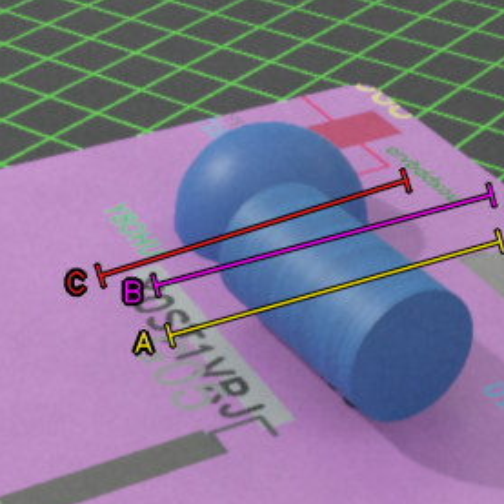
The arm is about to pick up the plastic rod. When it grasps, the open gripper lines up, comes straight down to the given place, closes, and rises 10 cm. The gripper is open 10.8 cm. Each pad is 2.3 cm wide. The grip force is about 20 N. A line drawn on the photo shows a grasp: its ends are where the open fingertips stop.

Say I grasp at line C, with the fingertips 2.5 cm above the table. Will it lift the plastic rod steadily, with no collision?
Yes.
